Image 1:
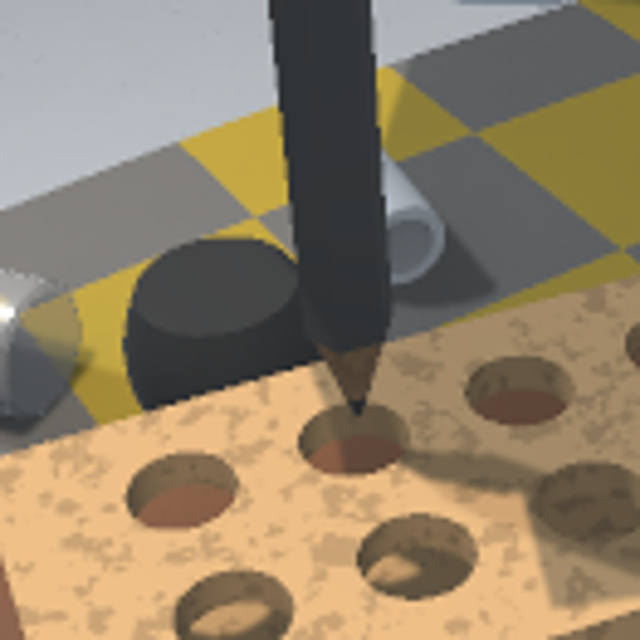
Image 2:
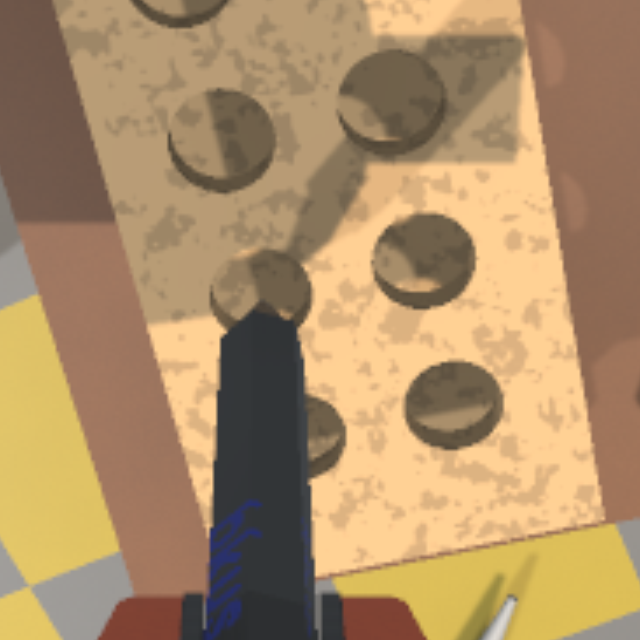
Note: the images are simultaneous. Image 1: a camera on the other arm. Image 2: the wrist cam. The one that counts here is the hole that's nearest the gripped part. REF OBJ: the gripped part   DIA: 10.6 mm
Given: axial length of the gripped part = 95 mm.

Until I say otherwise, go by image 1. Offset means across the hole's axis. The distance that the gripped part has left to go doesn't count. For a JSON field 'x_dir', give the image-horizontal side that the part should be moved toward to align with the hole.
left
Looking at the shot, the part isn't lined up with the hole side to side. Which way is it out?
Right
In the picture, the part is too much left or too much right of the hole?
Too much right
